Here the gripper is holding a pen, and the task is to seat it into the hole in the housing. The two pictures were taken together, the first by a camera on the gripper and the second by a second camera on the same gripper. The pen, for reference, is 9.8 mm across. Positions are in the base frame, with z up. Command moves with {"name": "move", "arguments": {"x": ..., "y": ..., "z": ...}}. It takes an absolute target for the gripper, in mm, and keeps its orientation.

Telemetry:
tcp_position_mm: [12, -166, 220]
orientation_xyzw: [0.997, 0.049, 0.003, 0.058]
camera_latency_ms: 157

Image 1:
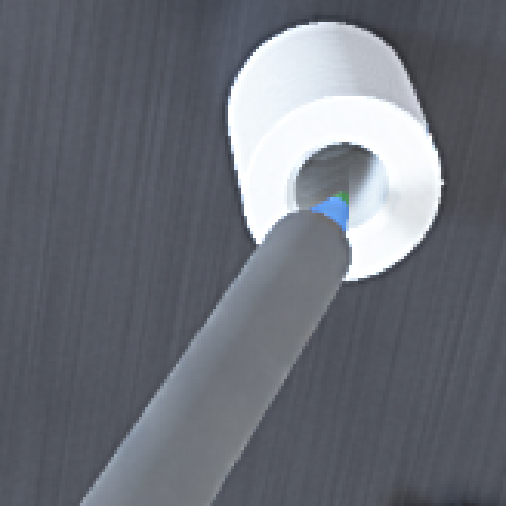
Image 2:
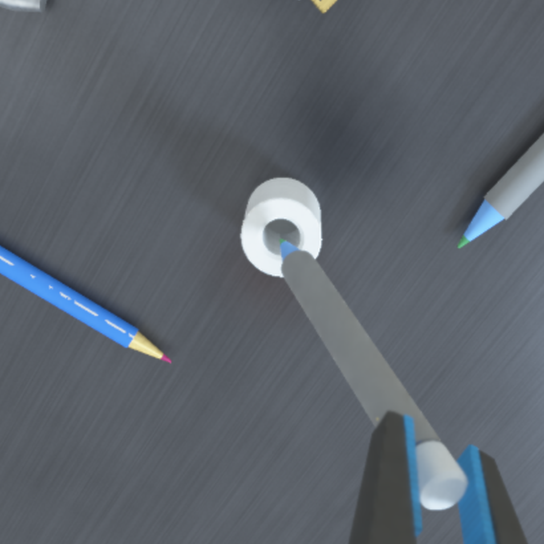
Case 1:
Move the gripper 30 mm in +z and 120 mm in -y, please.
{"name": "move", "arguments": {"x": 12, "y": -286, "z": 250}}
